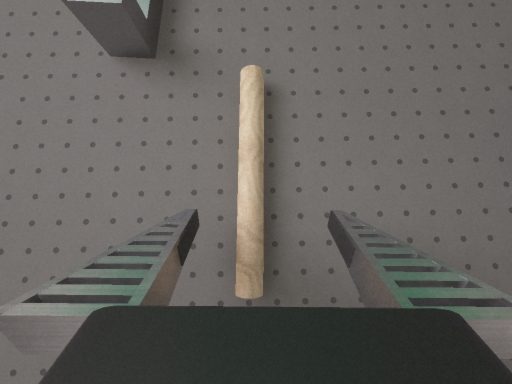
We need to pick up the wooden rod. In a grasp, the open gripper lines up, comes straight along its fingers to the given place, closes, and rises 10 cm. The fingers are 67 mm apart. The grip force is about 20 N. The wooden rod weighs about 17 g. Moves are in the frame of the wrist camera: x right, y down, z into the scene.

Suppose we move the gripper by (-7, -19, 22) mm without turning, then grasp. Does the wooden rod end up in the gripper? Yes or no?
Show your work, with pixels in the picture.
Open fingertips: (197, 182) and (304, 183)
Their height above the table: 9 mm
Way in: clear.
The fingers overlap it by 12 mm from their tips.
Width at the pads: 15 mm
Once gripped, the pads press on it head-on.
Weight: about 17 g
Center of mass: (250, 175)
The pads can hold that.
Answer: Yes
